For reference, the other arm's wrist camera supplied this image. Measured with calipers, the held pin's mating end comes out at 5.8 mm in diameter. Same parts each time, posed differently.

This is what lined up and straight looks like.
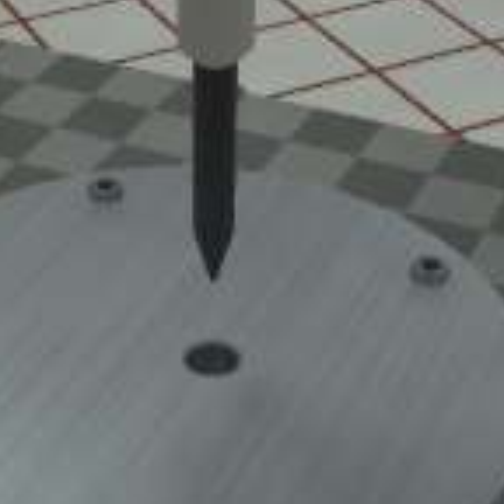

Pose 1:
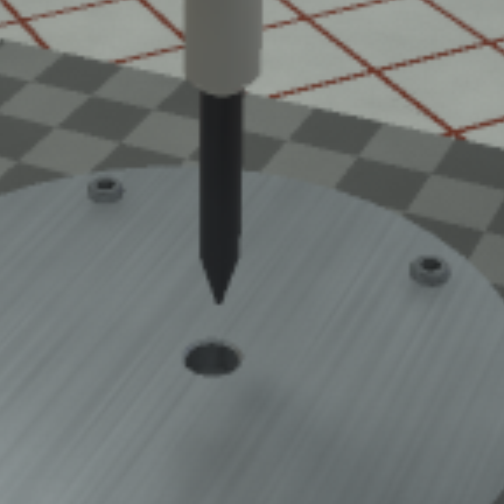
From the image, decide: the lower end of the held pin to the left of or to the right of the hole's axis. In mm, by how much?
0.9 mm right
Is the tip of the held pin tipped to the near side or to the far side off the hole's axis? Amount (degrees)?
0 deg
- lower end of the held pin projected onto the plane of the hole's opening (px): (218, 361)

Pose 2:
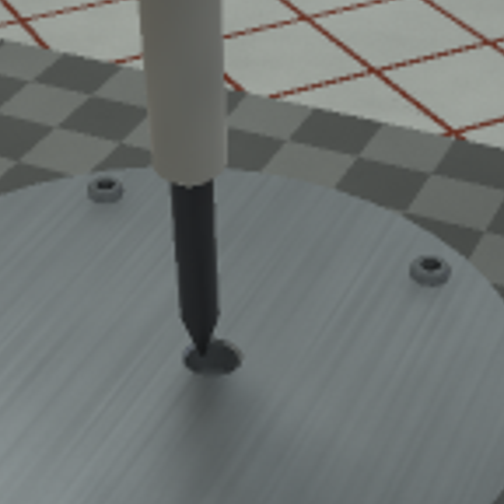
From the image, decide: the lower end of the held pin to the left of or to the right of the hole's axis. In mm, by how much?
1.5 mm left
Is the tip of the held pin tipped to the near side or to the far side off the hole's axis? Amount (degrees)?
8 deg to the far side
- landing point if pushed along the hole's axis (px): (202, 355)

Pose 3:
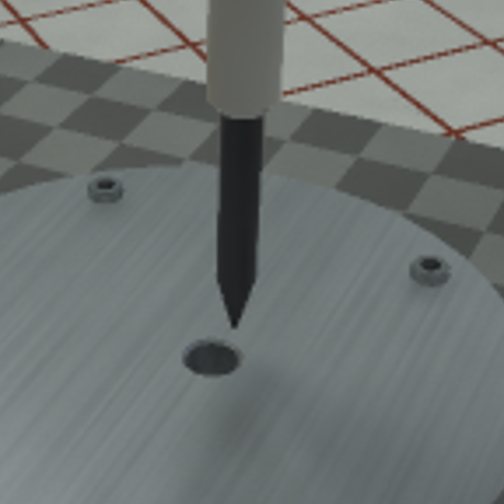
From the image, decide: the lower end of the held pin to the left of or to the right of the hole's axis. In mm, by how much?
3.2 mm right
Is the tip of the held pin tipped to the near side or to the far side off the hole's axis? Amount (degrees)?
3 deg to the near side
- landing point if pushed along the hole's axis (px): (233, 355)

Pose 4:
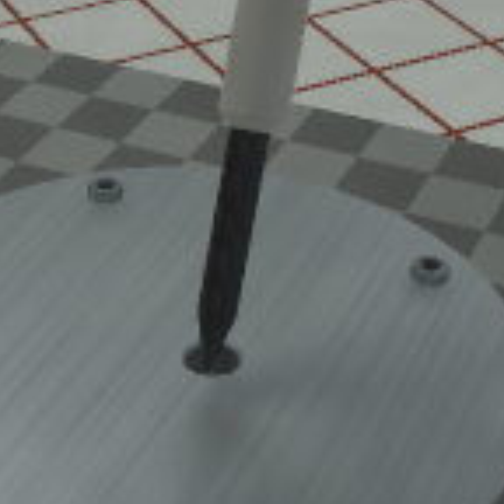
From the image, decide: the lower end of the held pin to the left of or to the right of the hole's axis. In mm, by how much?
0.9 mm left
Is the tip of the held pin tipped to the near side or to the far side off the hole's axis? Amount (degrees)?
27 deg to the near side
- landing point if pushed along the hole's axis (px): (206, 386)
